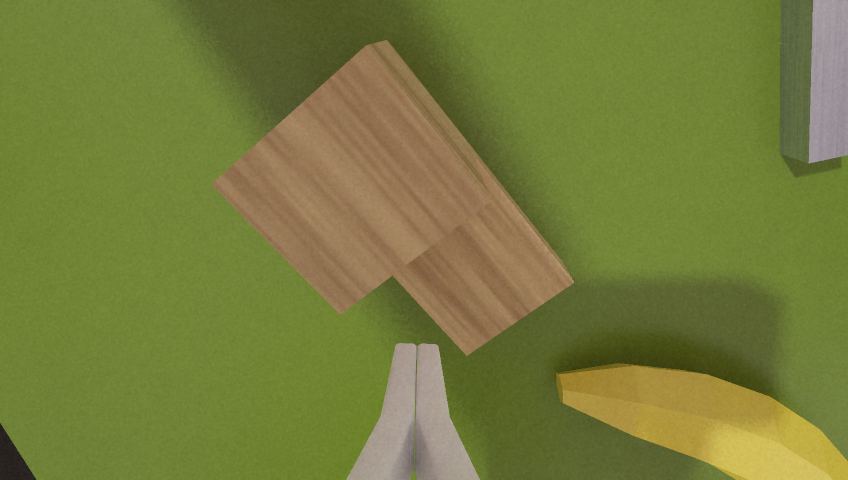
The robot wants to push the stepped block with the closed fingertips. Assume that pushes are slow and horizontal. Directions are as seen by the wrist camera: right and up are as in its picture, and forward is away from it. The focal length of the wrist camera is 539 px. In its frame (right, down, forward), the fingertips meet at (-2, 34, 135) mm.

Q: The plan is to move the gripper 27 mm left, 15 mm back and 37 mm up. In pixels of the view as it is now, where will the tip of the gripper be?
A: (294, 222)

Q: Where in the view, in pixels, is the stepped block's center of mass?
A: (397, 187)

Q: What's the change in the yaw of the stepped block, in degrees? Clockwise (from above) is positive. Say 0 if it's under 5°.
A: 37
